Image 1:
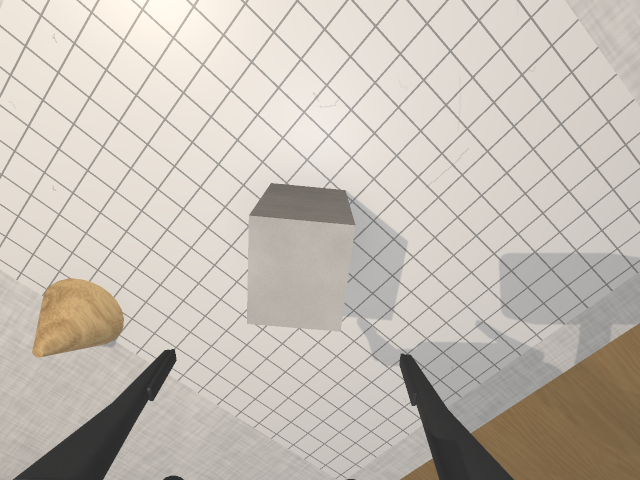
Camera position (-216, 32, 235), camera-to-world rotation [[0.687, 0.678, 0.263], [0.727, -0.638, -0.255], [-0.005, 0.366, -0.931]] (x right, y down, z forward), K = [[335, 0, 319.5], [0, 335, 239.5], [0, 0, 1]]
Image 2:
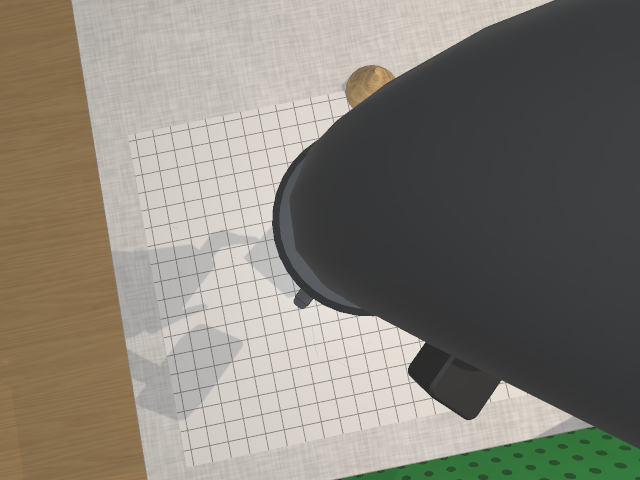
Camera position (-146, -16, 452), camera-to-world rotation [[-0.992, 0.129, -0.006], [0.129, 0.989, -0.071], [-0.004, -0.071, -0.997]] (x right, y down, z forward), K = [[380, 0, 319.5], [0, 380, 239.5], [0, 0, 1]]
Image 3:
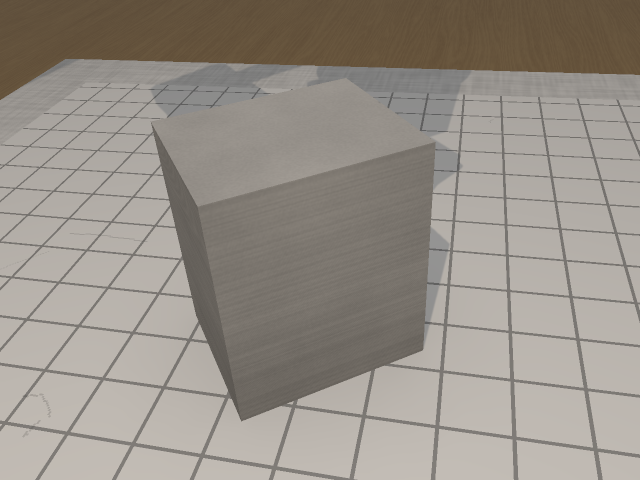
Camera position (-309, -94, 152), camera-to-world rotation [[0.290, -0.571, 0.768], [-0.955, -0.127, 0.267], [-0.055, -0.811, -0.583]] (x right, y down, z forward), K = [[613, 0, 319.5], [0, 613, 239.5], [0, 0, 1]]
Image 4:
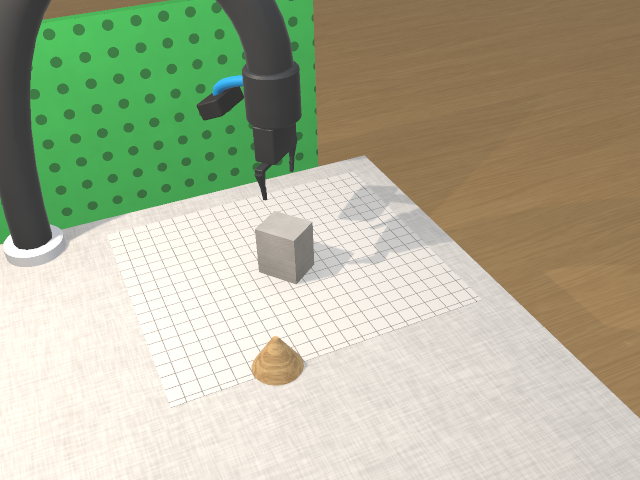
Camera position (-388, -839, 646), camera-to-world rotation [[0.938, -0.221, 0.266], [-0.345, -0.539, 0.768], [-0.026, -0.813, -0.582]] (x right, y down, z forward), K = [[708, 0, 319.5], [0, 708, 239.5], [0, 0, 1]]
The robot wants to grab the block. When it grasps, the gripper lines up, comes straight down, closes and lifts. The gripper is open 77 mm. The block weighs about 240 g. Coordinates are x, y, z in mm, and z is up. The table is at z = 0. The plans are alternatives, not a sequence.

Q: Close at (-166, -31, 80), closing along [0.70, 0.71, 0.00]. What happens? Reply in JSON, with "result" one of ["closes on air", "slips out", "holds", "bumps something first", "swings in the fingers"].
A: {"result": "closes on air"}

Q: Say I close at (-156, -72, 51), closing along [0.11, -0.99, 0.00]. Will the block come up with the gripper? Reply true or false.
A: false

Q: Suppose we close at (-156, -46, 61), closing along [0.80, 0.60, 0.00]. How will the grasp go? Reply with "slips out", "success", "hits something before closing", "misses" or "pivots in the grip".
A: success

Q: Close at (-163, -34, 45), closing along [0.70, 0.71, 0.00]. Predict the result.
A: It's held firmly, and lifts cleanly.

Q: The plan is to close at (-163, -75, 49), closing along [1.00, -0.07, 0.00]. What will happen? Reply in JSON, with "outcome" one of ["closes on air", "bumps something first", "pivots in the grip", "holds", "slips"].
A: {"outcome": "slips"}

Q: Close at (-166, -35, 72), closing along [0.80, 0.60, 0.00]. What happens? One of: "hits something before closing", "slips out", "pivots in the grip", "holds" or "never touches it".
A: holds

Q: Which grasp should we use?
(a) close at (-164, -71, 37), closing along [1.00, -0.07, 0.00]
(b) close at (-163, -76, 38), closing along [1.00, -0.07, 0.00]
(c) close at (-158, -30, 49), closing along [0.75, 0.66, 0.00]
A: (c)

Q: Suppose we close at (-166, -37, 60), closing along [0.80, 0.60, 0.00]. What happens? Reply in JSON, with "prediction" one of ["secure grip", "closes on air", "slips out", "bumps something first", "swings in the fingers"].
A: {"prediction": "secure grip"}

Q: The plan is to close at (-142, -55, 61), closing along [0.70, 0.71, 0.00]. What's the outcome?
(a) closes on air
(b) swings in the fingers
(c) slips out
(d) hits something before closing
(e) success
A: e
